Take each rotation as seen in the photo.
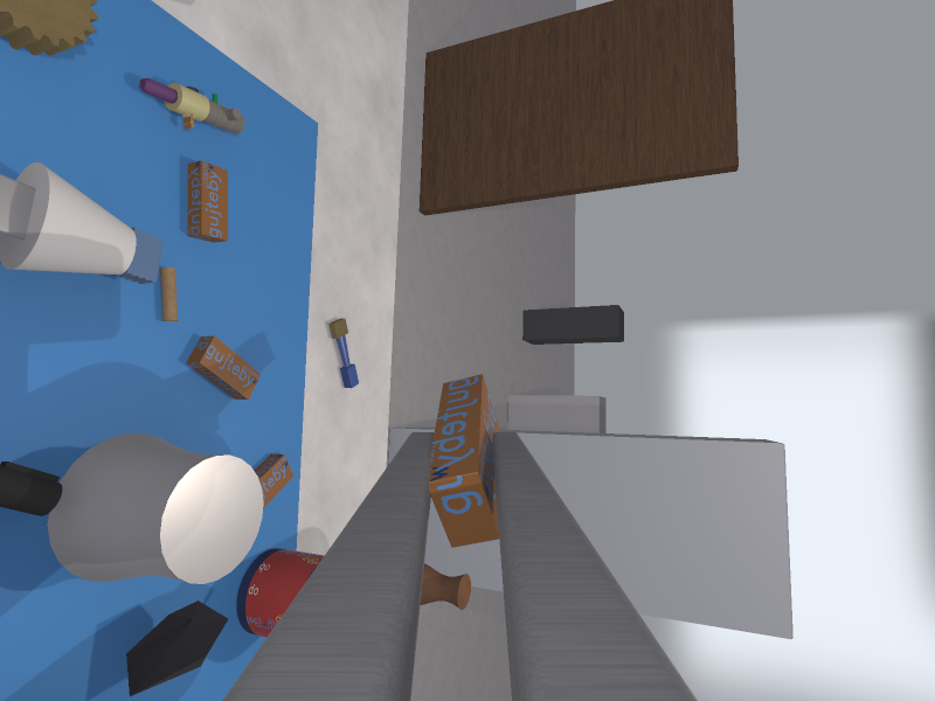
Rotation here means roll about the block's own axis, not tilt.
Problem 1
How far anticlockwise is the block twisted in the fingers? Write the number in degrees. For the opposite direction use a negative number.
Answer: 16.4
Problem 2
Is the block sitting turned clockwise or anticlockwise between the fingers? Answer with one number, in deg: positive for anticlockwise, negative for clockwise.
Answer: 16.4
